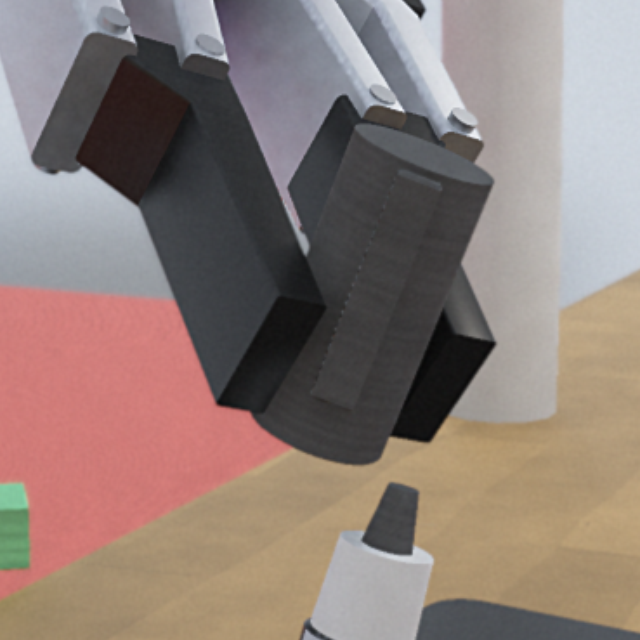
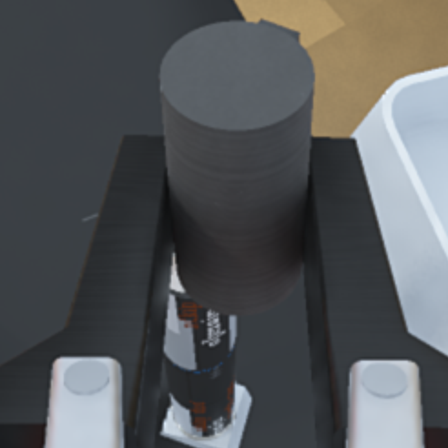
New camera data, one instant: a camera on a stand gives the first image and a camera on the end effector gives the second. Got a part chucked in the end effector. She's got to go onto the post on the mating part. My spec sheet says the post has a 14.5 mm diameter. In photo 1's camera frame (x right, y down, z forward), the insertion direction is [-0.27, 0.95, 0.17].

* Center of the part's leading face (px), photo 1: [314, 432]
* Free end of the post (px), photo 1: [403, 487]
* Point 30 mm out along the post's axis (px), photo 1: [465, 271]
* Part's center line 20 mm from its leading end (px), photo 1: [367, 299]
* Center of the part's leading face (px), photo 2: [238, 262]
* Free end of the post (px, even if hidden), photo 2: [186, 200]
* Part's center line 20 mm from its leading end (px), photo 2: [238, 179]
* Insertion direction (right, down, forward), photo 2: [-0.01, 0.55, 0.84]
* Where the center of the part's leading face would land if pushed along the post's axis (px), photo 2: [238, 270]
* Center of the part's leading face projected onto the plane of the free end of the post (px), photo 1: [308, 452]

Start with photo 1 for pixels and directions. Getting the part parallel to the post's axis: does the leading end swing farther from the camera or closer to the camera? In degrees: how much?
9° closer

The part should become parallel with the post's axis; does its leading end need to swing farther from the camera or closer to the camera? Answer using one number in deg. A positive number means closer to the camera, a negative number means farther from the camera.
9

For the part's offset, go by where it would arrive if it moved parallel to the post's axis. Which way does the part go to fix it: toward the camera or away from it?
Toward the camera, 6 mm.

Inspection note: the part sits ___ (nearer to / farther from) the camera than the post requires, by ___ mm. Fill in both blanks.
Farther from, 6 mm

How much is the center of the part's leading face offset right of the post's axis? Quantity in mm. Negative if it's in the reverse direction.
-14

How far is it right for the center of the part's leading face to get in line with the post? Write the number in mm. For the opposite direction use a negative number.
14

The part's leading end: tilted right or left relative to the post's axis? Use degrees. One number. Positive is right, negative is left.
-6

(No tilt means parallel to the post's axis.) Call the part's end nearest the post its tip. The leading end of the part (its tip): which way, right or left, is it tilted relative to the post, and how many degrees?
Left, 6°

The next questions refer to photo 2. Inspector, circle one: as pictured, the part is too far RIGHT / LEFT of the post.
Right

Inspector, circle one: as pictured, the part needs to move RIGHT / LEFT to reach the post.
Left
